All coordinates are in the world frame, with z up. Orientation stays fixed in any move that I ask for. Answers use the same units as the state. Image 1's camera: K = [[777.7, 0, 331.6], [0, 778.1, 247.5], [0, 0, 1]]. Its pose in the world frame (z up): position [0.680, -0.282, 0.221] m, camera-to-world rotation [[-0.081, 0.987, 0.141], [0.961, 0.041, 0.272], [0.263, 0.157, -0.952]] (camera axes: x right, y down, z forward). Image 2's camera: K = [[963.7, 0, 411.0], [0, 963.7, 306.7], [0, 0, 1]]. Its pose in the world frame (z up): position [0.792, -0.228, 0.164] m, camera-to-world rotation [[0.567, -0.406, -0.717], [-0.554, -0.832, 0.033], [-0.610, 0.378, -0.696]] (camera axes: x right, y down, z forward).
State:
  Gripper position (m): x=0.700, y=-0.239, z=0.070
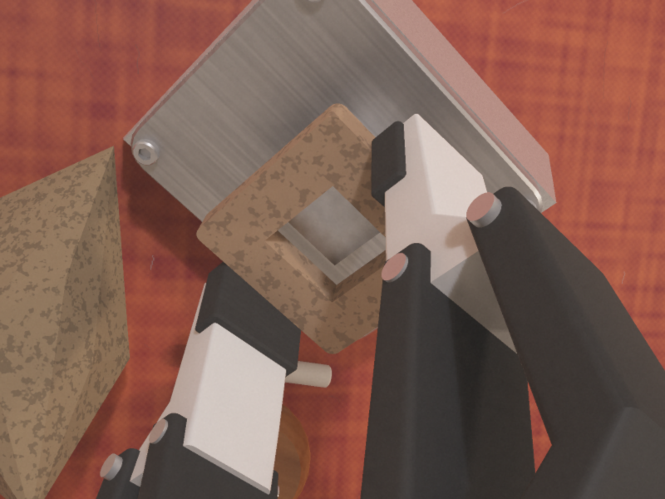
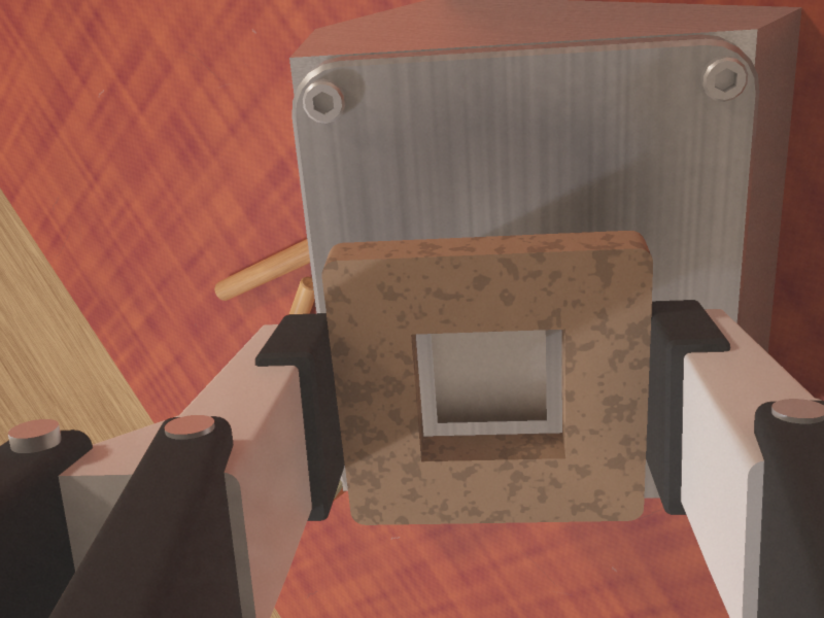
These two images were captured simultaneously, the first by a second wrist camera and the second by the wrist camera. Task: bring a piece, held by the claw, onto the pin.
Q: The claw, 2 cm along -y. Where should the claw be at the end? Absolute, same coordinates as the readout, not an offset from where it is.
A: x=0.700, y=-0.259, z=0.070
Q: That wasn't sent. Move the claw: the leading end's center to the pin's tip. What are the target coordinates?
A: x=0.698, y=-0.239, z=0.068
